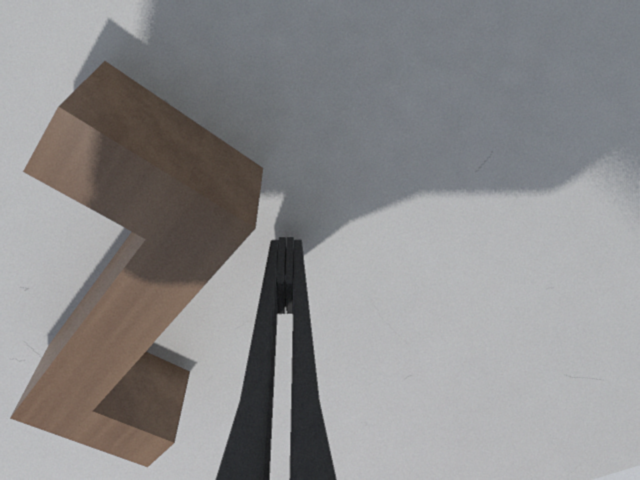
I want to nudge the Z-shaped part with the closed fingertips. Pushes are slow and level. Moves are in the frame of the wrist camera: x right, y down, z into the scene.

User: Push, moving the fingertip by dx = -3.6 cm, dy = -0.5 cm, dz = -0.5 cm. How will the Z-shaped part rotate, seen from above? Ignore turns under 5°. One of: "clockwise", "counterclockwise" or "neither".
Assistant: counterclockwise

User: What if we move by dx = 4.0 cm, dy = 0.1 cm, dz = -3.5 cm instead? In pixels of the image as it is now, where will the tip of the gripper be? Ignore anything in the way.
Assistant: [463, 259]
